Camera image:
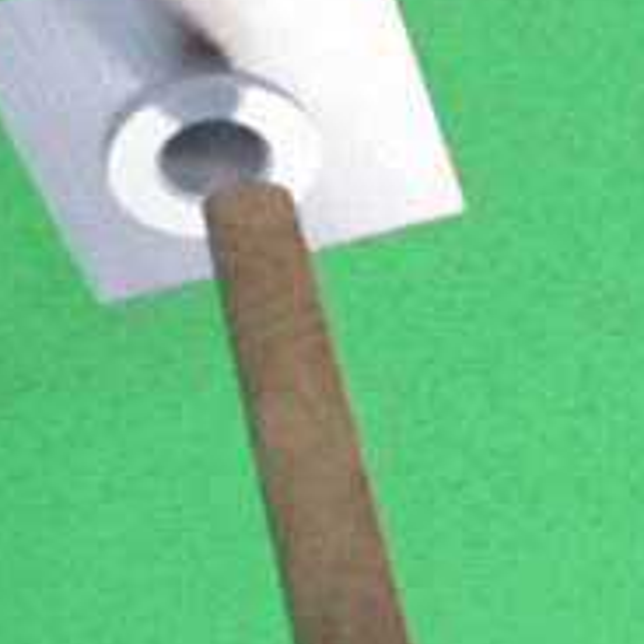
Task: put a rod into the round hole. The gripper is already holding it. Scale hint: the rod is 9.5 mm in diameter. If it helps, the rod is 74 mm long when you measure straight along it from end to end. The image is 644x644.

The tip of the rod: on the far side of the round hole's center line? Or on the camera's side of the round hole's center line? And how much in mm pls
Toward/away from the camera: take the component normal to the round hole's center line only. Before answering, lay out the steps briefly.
Tip at (246,202), round hole at (214,163)
Gap along the axis ≈ 8.2 mm
Pushed straight in, it lands at (231,136)
Its miss has a component of 23.7 px towards the camera
Scale that way ≈ 6.62 px/mm
Offset = 23.7 / 6.62 = 3.6 mm
So: camera's side, 3.6 mm
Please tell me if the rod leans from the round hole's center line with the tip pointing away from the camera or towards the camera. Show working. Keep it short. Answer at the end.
If it were straight, the rod would be seen about 52° from end-on
It's seen about 66° from end-on
Its tail end leans 66 - 52 = 14° away from the camera, so its tip points towards the camera
So: towards
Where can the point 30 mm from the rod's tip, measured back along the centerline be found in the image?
(329,552)
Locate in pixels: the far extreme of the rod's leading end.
(251,222)
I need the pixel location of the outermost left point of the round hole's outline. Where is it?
(159,172)
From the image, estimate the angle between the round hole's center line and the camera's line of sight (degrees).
50 degrees
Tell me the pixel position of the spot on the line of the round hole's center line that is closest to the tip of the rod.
(228,230)
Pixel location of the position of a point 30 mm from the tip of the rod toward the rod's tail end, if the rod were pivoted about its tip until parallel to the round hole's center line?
(317,512)
